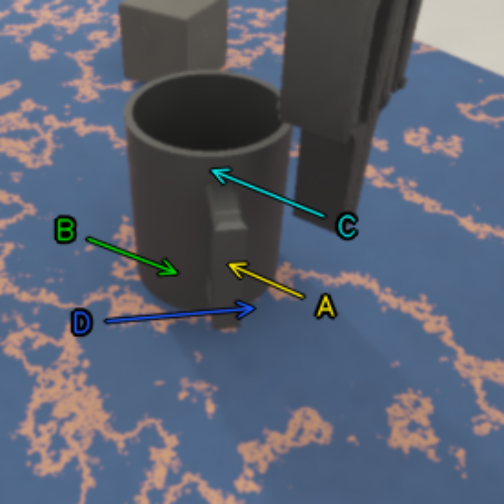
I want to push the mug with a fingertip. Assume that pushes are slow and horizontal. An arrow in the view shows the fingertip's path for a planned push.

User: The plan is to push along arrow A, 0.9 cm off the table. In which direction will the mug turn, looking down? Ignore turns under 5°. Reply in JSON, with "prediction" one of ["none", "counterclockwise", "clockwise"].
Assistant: {"prediction": "none"}
